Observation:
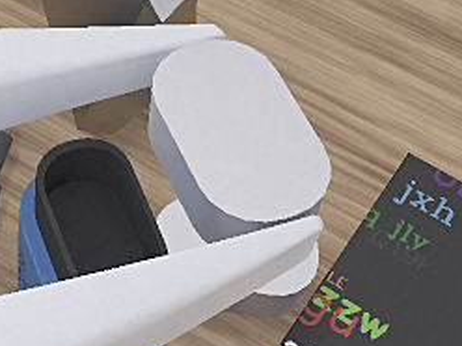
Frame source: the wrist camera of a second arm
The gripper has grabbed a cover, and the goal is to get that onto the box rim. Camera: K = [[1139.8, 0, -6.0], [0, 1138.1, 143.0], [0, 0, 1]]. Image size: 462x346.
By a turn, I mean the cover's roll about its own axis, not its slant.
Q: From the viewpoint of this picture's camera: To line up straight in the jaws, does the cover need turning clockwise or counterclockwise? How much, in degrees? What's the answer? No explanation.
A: 1.9° clockwise
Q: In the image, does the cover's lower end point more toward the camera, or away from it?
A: Away
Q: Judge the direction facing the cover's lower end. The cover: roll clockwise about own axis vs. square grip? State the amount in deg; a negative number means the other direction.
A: 1.9
